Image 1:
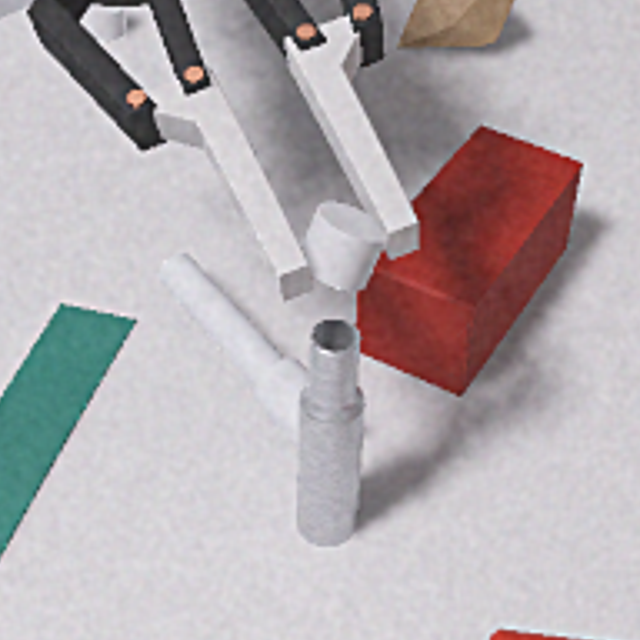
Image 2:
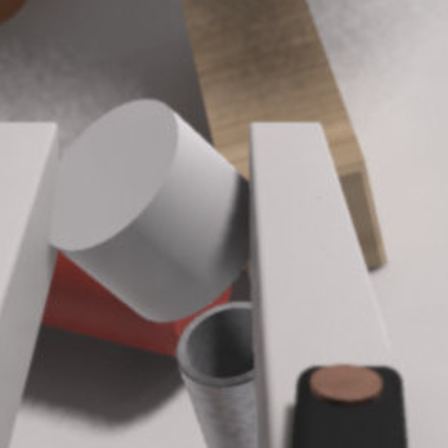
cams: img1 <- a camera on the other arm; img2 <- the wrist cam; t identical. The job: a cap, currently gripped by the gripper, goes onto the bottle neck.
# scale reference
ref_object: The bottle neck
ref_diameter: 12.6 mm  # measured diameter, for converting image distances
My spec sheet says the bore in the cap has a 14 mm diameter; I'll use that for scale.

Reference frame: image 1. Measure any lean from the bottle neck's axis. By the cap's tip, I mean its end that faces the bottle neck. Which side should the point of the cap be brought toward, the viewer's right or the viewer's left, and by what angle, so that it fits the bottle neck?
The viewer's right, 20°
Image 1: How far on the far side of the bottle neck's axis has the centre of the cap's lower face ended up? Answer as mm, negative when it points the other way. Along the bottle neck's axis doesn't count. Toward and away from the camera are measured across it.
3
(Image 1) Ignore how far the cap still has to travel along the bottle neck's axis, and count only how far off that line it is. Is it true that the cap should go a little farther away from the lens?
No
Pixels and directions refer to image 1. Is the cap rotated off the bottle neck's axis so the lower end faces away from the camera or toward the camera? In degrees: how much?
toward, 15°
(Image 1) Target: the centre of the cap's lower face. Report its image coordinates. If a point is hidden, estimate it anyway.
(331, 271)
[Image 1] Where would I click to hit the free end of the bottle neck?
(335, 336)
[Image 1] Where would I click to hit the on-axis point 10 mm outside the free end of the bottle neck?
(336, 305)
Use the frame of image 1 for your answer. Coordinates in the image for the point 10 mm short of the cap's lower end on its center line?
(347, 235)
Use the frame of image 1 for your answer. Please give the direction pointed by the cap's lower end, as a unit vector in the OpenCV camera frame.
[-0.32, 0.69, 0.65]
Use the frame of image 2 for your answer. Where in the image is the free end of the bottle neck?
(230, 342)
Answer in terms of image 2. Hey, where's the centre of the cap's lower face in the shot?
(194, 247)
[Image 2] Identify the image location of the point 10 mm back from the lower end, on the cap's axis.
(133, 194)
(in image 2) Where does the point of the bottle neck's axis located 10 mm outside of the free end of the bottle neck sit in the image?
(210, 277)
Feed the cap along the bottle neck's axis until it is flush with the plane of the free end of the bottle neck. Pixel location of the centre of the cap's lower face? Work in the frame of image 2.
(232, 366)
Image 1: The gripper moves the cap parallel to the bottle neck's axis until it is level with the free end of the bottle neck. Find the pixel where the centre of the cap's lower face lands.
(329, 326)
